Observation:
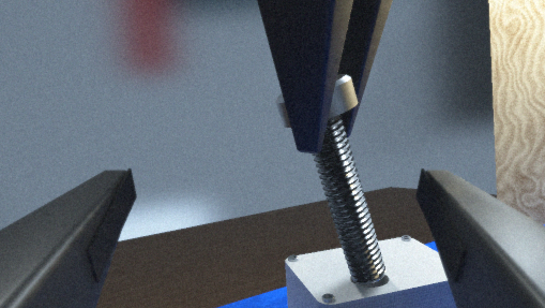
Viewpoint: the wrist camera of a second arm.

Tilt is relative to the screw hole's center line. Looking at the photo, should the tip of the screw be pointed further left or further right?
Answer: It should be pointed further left.
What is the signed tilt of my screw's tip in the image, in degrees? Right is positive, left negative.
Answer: 14°
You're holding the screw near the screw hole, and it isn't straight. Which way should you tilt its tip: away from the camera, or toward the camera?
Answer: toward
